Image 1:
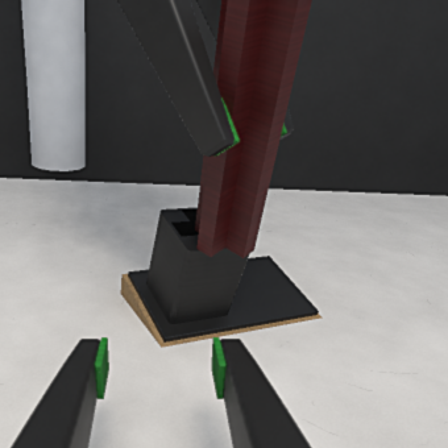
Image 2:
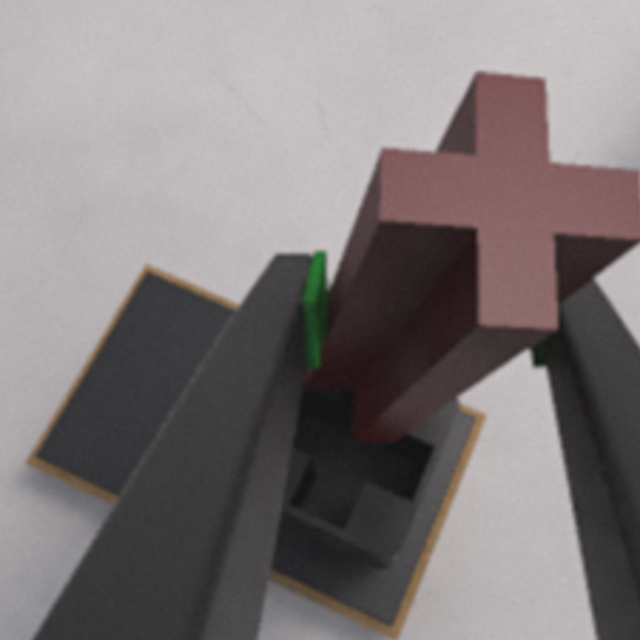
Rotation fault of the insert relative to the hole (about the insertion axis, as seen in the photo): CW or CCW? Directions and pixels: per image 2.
CCW
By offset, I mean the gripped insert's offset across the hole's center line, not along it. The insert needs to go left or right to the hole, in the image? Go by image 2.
Left
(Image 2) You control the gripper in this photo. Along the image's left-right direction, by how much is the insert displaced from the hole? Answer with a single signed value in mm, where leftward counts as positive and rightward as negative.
-4.6 mm
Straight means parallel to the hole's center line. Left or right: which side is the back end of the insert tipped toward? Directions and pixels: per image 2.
Right
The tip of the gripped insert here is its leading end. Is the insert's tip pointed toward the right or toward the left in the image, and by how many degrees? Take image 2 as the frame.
Toward the left, 7°
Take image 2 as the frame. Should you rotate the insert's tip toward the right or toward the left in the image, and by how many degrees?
Toward the right, 7°
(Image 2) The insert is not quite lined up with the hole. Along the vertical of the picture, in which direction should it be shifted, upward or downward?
Downward
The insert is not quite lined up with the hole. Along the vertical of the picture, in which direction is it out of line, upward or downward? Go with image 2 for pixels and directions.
Upward
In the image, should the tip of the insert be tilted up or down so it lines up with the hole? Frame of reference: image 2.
down
